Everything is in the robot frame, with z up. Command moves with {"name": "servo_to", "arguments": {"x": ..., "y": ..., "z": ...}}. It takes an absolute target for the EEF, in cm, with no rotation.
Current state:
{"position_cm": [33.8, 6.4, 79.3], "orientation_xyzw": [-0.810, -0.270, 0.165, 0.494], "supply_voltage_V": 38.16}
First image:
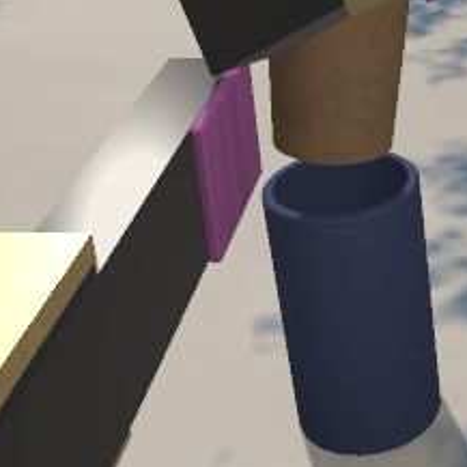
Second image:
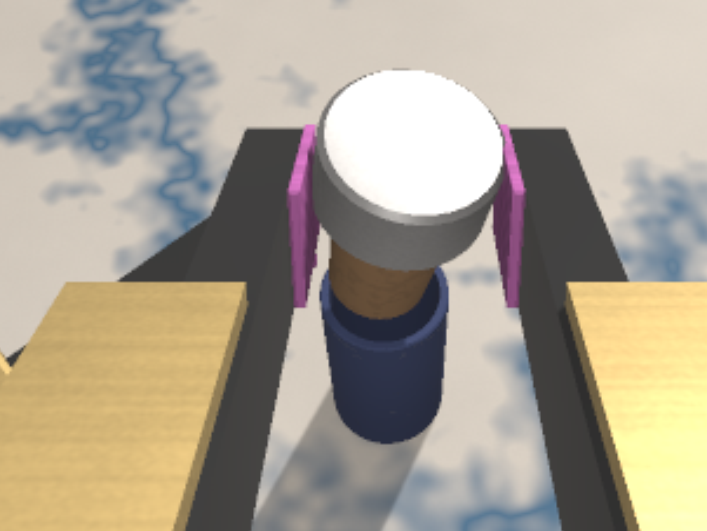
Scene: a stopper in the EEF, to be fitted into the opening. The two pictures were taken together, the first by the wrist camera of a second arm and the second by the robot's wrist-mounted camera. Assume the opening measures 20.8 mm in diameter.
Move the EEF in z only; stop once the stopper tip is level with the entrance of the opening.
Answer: {"name": "servo_to", "arguments": {"x": 33.8, "y": 6.4, "z": 78.6}}

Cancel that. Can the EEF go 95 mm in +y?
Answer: {"name": "servo_to", "arguments": {"x": 33.8, "y": 15.9, "z": 79.3}}
